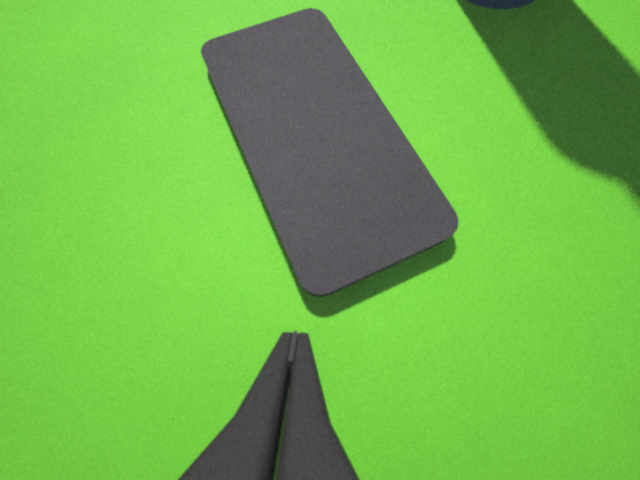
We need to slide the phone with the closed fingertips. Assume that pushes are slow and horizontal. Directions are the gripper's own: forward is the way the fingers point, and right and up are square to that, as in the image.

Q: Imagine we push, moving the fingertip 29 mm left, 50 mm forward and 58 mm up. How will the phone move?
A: It slides along with almost no turn.

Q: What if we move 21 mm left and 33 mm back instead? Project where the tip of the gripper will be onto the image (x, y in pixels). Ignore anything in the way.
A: (204, 428)

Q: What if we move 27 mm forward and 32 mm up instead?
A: (302, 240)

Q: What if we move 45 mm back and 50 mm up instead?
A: (262, 305)
